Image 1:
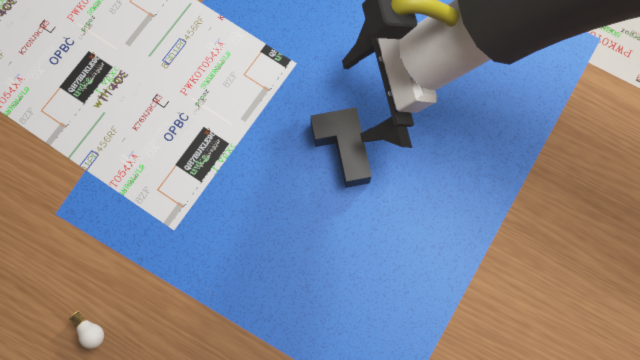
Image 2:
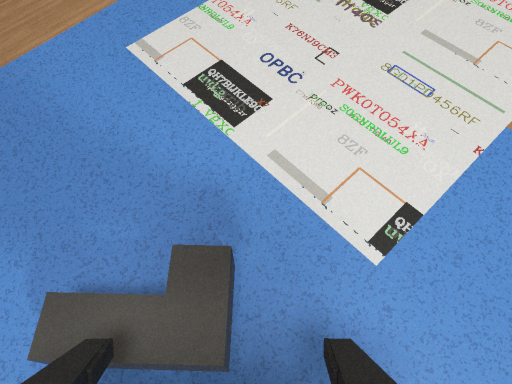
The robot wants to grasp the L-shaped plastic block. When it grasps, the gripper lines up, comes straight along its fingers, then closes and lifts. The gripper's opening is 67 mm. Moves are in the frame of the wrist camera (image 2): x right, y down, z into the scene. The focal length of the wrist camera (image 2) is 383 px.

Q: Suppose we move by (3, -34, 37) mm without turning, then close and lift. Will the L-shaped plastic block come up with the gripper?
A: No
